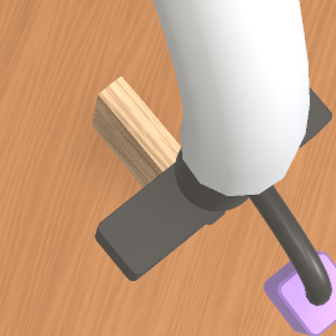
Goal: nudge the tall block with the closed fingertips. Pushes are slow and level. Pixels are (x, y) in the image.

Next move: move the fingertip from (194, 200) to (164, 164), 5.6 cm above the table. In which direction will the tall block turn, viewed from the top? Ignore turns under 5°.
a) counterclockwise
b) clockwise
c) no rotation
c
